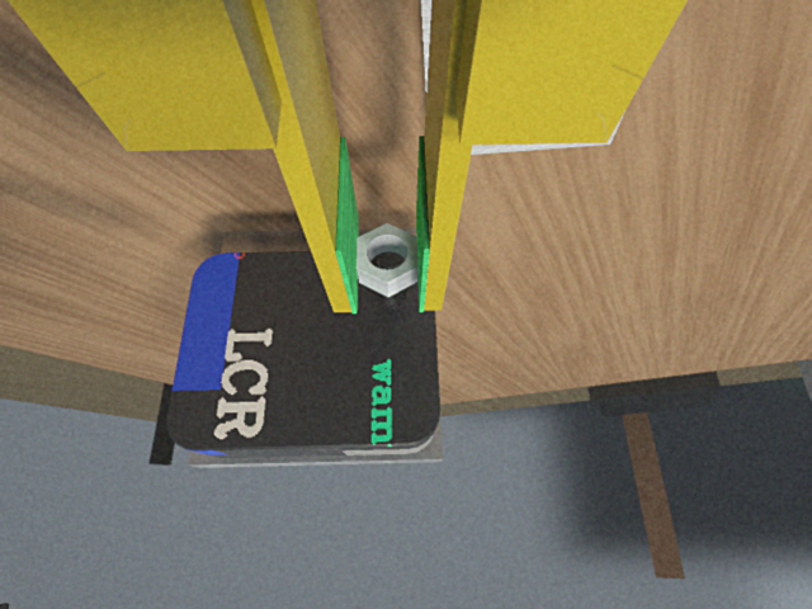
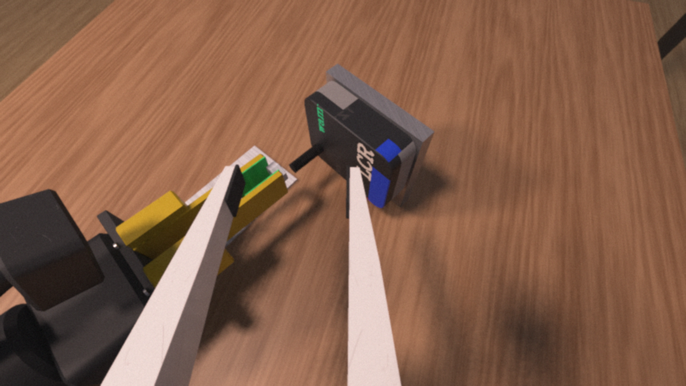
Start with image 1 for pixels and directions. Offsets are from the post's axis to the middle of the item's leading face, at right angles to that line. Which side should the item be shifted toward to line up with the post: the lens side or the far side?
the far side
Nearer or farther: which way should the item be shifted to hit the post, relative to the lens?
Farther
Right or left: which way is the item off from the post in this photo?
It's off to the left.
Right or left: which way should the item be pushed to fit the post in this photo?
It should be pushed to the right.
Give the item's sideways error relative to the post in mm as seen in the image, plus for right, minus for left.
-0.9 mm
